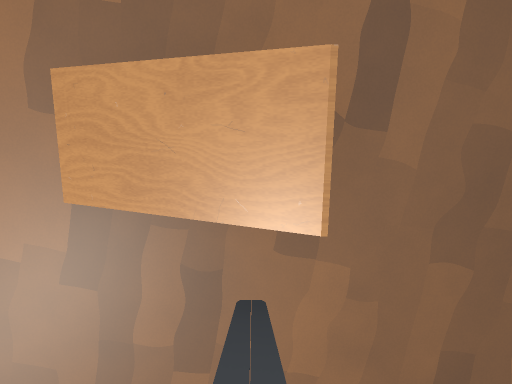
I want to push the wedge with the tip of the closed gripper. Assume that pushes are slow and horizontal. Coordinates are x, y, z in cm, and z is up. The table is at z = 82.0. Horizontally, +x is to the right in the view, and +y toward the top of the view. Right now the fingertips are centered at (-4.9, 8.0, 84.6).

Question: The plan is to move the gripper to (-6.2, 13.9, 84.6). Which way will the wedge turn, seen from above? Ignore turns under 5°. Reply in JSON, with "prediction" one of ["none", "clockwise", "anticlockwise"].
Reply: {"prediction": "none"}
